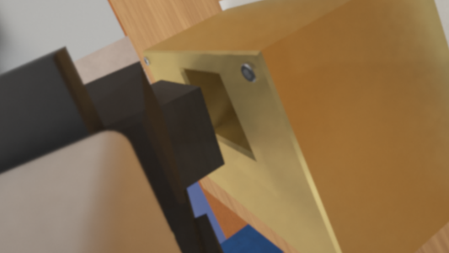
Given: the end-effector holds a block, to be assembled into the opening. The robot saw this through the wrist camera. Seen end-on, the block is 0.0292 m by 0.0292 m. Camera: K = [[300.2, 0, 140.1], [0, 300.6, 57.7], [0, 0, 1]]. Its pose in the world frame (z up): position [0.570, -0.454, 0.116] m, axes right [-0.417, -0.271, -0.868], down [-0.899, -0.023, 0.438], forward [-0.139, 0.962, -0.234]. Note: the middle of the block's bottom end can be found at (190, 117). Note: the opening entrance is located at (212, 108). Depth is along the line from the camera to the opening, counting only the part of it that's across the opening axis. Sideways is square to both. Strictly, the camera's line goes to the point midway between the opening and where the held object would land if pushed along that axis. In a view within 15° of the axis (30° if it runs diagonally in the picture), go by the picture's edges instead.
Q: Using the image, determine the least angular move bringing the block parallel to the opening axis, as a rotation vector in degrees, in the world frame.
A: [-6, -5, 0]

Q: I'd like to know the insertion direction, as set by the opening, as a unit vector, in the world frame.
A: [0.00, 0.00, -1.00]

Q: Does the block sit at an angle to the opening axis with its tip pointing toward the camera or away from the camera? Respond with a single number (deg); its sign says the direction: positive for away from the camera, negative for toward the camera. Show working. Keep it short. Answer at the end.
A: If it were straight, the block would be seen about 74° from end-on
It's seen about 66° from end-on
Its tail end leans 74 - 66 = 8° toward the camera, so its tip points away from the camera
Answer: 8

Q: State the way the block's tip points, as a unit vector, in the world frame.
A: [-0.09, 0.11, -0.99]

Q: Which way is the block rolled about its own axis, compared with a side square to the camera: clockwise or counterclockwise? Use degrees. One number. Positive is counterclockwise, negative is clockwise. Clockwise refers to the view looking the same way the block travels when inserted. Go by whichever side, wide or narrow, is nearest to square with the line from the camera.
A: -24

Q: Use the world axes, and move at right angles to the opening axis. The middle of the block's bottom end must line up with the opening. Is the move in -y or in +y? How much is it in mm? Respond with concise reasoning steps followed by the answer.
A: Move down in the image ≈ 1.4 mm, along [-0.92, -0.39, 0.00]
Move away from the camera ≈ -2.4 mm, along [-0.39, 0.92, 0.00]
y: 1.4 × -0.39 + -2.4 × 0.92 = -2.8 mm
Answer: -y, 2.8 mm

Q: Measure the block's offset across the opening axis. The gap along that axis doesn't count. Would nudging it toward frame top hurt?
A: Yes

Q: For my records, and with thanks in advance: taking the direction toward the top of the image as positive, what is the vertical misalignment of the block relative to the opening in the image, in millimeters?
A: +1.4 mm

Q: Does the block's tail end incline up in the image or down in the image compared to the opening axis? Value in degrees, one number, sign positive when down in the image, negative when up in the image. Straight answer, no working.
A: -2

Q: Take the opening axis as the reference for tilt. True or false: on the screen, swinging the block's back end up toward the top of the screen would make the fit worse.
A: True

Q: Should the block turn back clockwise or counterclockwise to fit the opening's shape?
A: counterclockwise

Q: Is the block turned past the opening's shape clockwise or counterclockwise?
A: clockwise

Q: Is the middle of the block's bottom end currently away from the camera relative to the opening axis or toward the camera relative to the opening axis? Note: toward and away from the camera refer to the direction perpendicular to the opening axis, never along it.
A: away

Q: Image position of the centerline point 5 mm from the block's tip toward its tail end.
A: (179, 123)

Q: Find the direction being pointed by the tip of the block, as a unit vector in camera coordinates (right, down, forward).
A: [0.87, -0.36, 0.35]

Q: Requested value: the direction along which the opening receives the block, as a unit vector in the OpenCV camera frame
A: [0.87, -0.44, 0.23]

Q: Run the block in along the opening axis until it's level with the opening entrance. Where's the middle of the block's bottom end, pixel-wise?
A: (208, 106)

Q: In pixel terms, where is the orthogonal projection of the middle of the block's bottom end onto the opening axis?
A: (194, 119)
